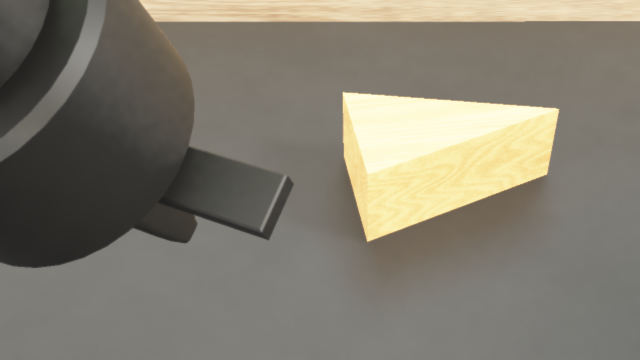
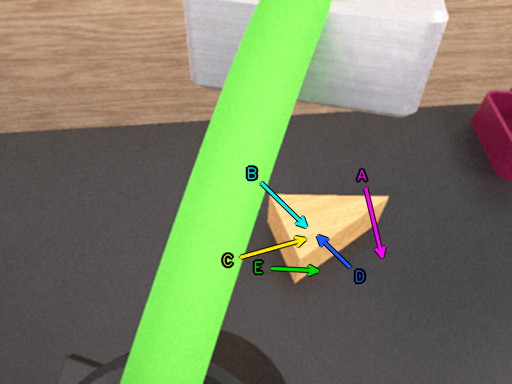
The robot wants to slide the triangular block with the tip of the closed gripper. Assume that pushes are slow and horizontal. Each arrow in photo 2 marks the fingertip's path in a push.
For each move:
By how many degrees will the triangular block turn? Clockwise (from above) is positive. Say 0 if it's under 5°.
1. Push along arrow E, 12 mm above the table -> -27
